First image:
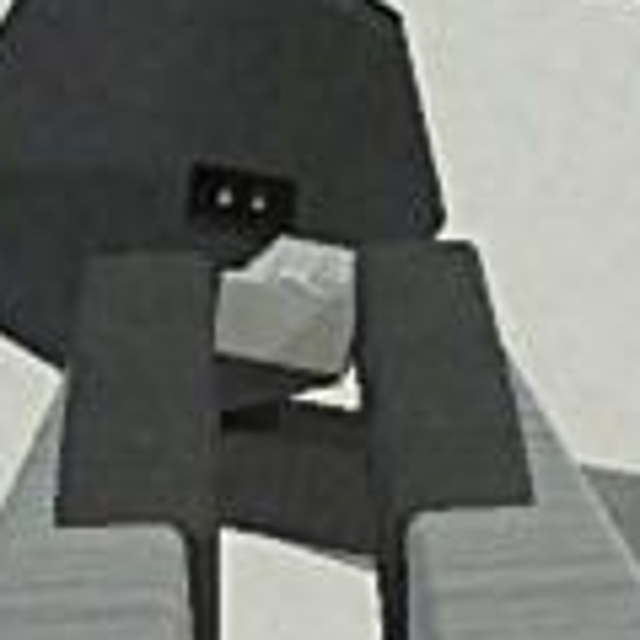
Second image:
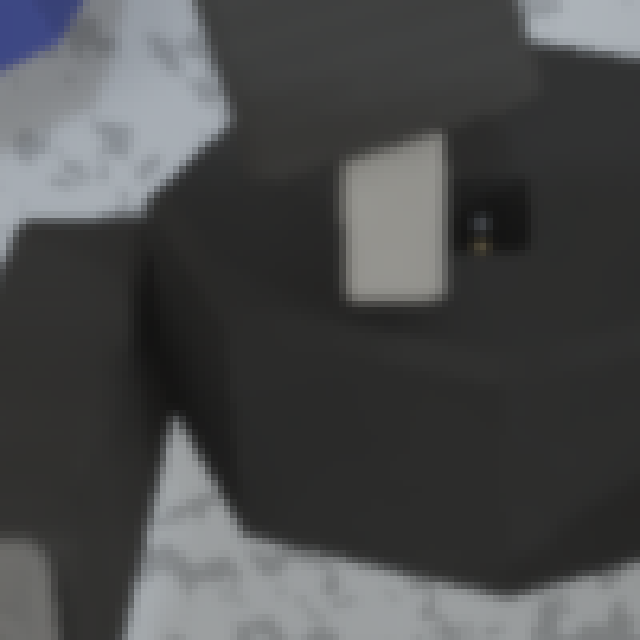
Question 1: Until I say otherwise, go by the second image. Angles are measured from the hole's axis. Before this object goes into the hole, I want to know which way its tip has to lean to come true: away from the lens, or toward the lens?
Away from the lens

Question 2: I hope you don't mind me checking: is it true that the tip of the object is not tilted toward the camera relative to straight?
No

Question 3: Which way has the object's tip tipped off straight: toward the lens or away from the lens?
Toward the lens, by 7.6°.

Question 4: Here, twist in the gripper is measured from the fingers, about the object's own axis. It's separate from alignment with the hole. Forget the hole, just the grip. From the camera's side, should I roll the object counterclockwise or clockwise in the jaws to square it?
counterclockwise

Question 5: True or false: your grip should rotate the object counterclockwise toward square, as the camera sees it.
True

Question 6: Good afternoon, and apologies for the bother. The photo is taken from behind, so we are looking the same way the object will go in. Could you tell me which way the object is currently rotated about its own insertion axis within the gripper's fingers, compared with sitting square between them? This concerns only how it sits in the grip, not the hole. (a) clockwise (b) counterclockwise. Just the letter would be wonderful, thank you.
a

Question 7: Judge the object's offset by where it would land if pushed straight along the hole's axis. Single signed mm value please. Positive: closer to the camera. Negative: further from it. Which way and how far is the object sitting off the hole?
8.0

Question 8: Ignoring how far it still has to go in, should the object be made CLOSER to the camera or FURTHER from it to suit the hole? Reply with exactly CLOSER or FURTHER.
FURTHER

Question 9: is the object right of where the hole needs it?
no

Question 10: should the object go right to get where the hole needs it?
yes

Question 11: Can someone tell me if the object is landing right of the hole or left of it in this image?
It's landing left of it.
